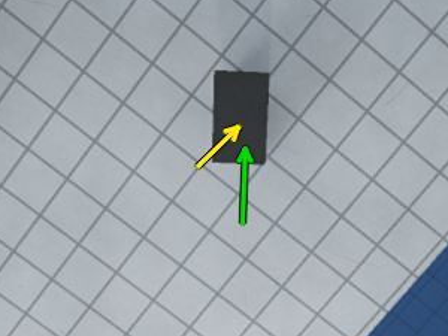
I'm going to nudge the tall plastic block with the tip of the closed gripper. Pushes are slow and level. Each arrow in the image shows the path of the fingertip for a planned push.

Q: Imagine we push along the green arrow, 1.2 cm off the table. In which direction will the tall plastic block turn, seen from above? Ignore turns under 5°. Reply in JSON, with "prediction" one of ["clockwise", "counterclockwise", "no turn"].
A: {"prediction": "no turn"}
